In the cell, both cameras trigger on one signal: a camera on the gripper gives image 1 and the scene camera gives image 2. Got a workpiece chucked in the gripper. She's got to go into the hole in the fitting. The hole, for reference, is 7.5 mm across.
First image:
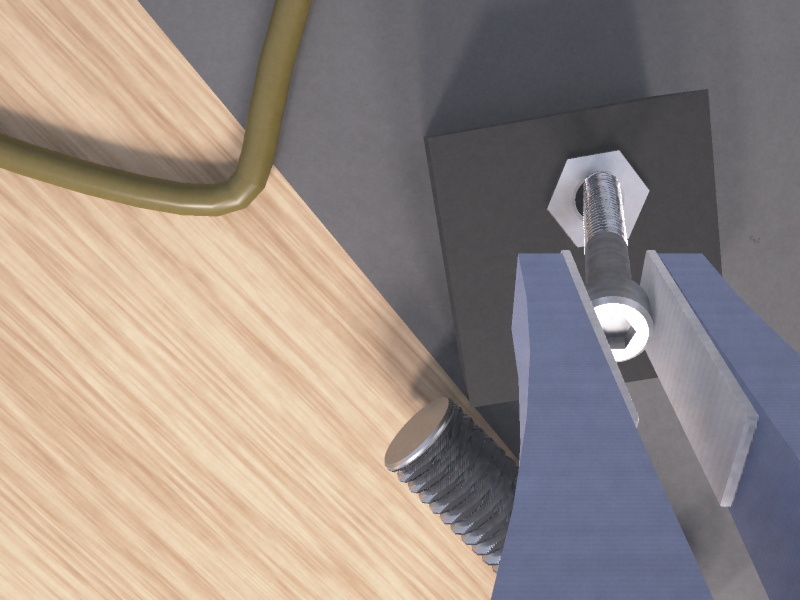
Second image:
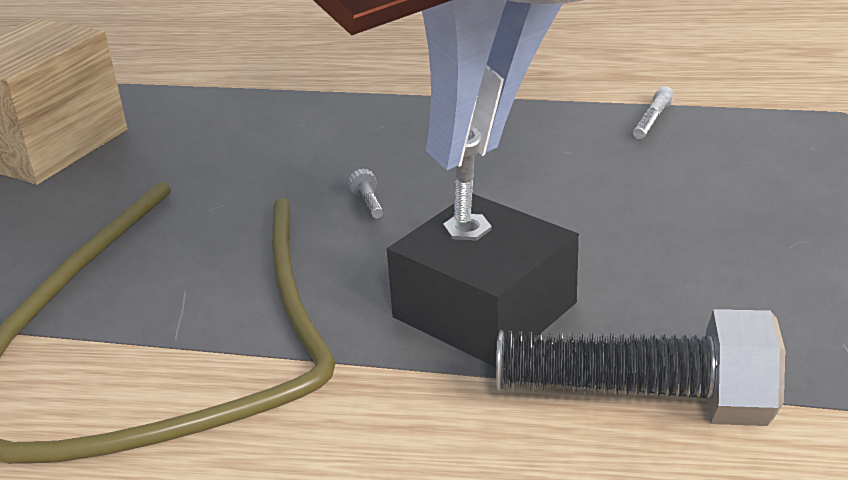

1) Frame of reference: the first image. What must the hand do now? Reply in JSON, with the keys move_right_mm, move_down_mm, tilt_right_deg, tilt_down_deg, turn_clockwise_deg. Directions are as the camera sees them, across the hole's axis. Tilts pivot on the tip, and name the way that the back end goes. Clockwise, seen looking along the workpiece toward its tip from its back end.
{"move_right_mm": 0.3, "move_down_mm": 2.3, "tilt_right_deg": 11, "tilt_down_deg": -18, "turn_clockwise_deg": 0}
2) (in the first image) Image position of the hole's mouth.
(598, 199)
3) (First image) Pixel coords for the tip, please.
(601, 186)
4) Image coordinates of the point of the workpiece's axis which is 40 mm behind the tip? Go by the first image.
(611, 315)
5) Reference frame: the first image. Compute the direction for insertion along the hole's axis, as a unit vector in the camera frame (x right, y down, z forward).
[0.00, -0.23, 0.97]
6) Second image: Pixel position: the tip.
(462, 216)
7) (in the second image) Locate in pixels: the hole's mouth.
(467, 225)
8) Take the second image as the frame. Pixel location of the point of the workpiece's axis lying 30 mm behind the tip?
(465, 162)
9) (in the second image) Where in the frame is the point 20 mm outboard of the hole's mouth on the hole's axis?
(465, 176)
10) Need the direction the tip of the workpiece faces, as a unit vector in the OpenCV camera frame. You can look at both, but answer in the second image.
[-0.01, 0.58, 0.81]
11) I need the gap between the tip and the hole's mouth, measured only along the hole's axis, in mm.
2.5 mm
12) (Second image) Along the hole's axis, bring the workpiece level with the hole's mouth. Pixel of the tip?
(462, 222)
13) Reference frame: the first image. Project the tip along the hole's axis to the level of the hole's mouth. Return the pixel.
(597, 185)
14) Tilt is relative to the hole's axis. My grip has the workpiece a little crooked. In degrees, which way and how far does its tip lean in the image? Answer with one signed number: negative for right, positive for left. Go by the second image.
3°
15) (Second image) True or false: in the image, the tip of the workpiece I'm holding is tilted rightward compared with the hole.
False
